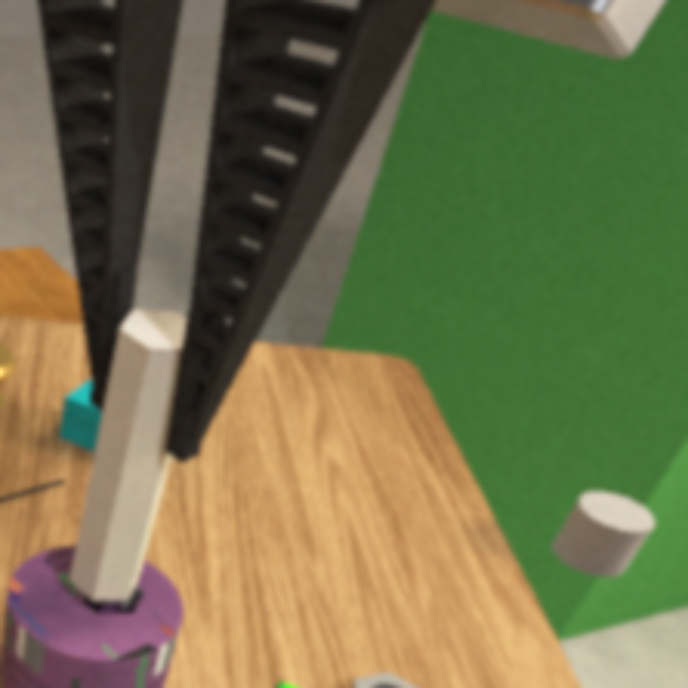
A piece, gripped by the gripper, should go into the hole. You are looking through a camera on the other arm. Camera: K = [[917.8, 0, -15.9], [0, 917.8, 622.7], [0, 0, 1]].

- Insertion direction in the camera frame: [-0.06, 0.74, 0.67]

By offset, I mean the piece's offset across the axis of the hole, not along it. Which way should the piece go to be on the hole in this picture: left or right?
right

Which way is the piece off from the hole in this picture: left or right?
left

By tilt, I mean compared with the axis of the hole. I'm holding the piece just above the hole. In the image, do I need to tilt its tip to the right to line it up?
Yes
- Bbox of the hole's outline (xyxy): [76, 573, 141, 612]
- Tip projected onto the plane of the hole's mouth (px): (100, 600)

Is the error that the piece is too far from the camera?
No

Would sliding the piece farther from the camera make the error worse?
No

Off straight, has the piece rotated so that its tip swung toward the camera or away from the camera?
Away from the camera

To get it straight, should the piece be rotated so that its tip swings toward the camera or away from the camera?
Toward the camera
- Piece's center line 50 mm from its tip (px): (134, 448)
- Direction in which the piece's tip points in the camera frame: [-0.08, 0.70, 0.71]

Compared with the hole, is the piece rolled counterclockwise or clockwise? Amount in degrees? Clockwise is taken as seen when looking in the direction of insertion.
Counterclockwise, 3 degrees
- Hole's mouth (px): (109, 592)
